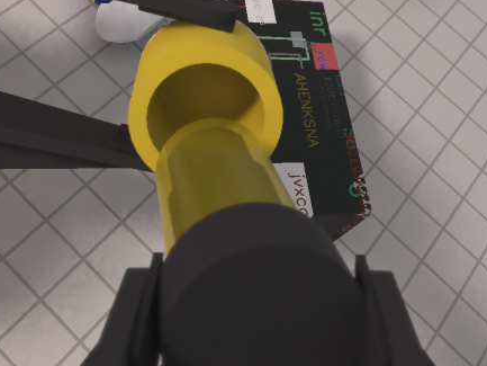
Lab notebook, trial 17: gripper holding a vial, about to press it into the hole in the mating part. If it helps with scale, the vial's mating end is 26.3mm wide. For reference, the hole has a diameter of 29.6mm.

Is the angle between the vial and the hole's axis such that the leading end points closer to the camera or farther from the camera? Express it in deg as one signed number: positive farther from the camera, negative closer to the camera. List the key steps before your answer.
If it were straight, the vial would be seen about 27° from end-on
It's seen about 24° from end-on
Its tail end leans 27 - 24 = 3° closer to the camera, so its leading end points farther from the camera
Final answer: 3
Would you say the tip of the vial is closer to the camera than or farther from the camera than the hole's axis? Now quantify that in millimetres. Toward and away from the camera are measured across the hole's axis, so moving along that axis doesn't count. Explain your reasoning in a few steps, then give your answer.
Leading end at [211, 170], hole at [205, 119]
Gap along the axis ≈ 13.8 mm
Pushed straight in, it lands at [210, 144]
Its miss has a component of 25.7 px farther from the camera
Scale that way ≈ 3.69 px/mm
Offset = 25.7 / 3.69 = 7.0 mm
Final answer: Farther, 7.0 mm
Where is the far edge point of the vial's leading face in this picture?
[213, 216]
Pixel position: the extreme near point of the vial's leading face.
[209, 122]
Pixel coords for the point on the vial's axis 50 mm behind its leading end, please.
[250, 287]
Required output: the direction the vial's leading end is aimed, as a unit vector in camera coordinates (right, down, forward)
[-0.16, -0.20, 0.97]
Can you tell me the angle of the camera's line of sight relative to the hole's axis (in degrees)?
23°
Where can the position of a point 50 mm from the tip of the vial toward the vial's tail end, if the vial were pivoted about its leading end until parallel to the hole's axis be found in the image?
[217, 308]
